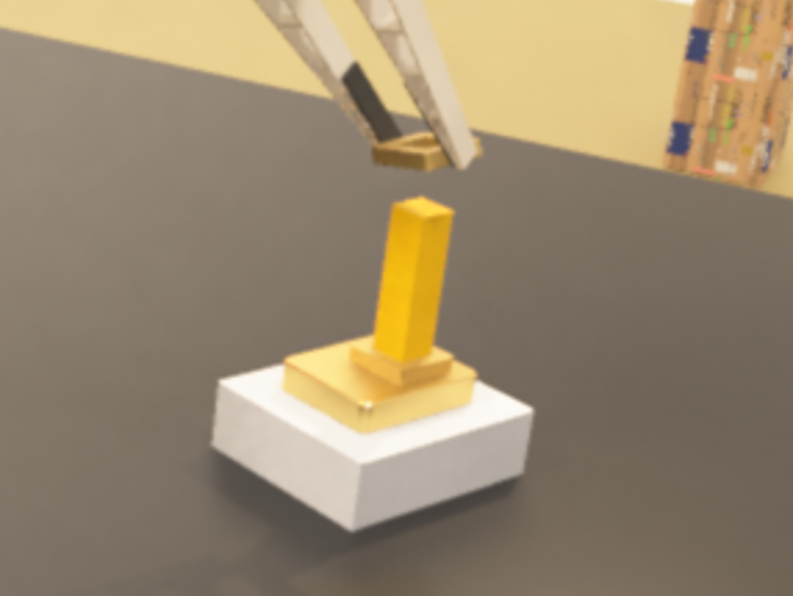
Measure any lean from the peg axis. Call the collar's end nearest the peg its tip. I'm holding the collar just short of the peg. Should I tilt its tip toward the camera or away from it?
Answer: Away from the camera.
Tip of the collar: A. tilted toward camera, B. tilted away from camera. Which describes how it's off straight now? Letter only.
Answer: A
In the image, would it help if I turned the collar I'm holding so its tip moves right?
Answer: No
